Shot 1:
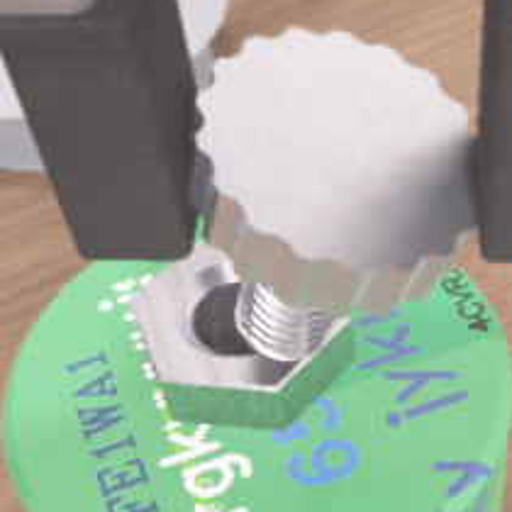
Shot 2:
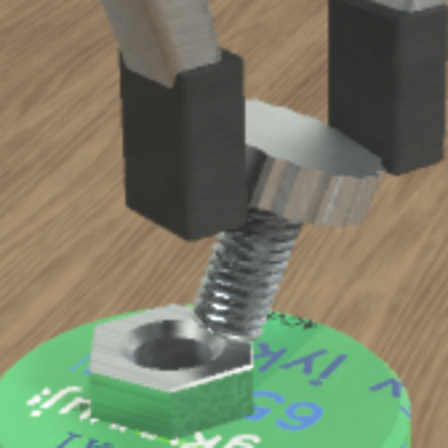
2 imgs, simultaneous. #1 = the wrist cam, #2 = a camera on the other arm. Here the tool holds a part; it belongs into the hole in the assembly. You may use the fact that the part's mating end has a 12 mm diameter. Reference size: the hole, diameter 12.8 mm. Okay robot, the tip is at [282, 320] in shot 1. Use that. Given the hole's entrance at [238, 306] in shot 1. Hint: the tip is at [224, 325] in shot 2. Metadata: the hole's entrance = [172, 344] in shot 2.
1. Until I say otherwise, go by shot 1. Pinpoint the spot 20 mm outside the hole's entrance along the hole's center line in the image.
[211, 185]
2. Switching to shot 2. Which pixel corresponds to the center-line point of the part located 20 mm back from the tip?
[267, 211]
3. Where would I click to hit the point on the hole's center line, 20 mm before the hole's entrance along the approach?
[168, 228]
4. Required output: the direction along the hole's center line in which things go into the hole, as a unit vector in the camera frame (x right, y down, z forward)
[0.01, 0.91, 0.42]
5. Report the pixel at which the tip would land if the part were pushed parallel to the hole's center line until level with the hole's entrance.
[225, 345]
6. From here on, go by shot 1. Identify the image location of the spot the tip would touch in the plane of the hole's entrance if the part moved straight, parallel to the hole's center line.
[285, 339]
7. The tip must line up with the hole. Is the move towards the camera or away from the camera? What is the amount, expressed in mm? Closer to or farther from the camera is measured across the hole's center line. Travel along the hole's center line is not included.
6.8 mm away
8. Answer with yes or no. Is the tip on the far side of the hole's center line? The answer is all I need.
No
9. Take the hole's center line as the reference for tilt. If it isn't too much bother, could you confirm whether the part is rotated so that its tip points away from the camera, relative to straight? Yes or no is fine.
Yes
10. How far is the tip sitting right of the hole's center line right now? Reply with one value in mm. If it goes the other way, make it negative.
+4.9
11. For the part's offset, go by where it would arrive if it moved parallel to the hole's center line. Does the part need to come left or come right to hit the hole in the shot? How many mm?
Left, 4.9 mm
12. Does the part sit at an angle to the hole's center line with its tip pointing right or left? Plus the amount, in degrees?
16° left
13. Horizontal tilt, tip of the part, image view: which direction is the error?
Left
